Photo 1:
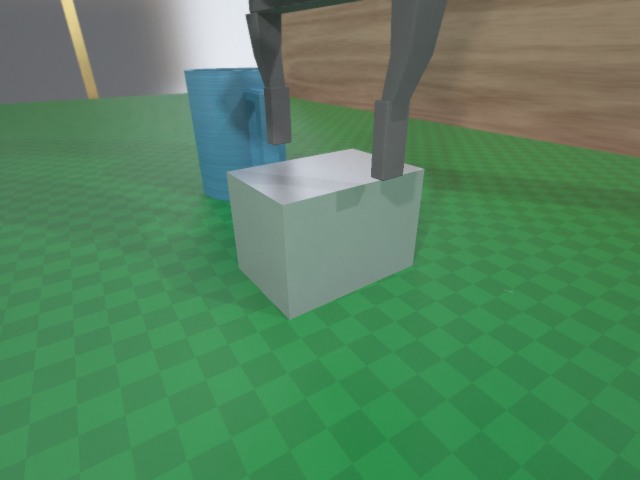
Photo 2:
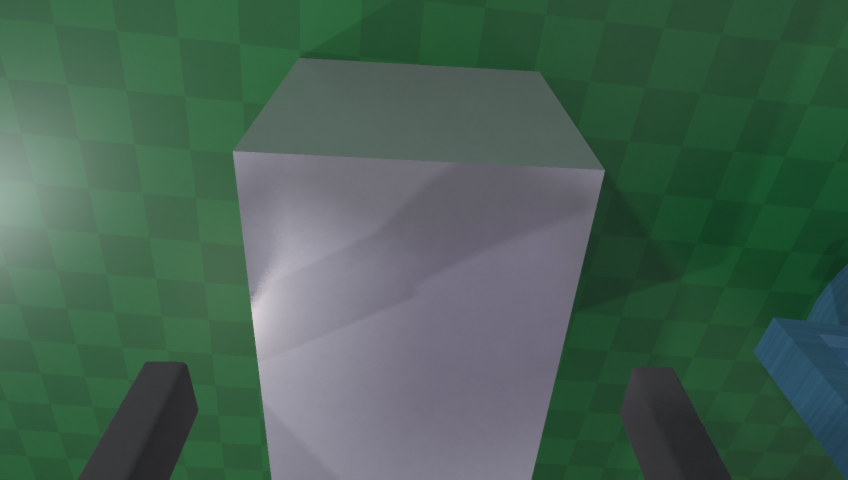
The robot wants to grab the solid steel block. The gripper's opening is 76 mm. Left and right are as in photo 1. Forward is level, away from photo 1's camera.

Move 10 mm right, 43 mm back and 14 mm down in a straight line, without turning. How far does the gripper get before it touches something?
About 23 mm
